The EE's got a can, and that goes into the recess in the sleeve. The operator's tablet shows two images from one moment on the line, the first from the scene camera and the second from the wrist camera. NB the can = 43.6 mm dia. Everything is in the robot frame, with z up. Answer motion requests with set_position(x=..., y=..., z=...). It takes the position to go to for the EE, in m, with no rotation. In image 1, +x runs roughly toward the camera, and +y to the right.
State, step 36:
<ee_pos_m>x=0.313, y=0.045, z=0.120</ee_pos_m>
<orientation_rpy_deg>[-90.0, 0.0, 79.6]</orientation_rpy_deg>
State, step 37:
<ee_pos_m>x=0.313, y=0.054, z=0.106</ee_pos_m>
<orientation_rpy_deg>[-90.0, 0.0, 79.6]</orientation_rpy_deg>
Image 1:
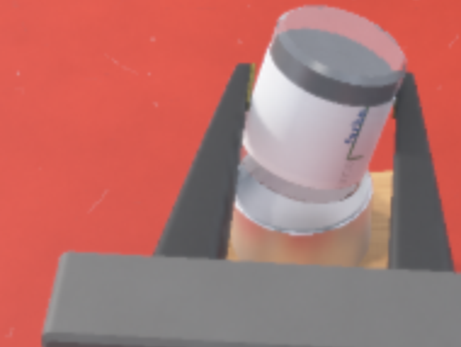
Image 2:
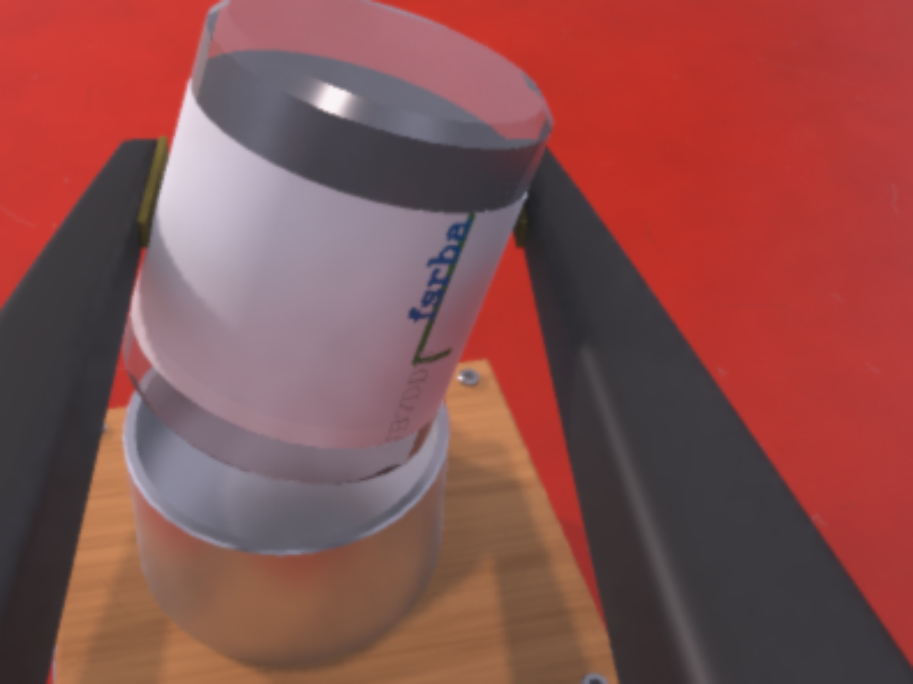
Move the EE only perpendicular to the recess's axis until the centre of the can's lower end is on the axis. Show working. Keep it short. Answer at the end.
Now at x=0.313, y=0.054, z=0.106
Move by x=-0.008, y=0.002, z=0.000
x: 0.313 - 0.008 = 0.305
y: 0.054 + 0.002 = 0.056
z: 0.106 + 0.000 = 0.106
Final answer: set_position(x=0.305, y=0.056, z=0.106)
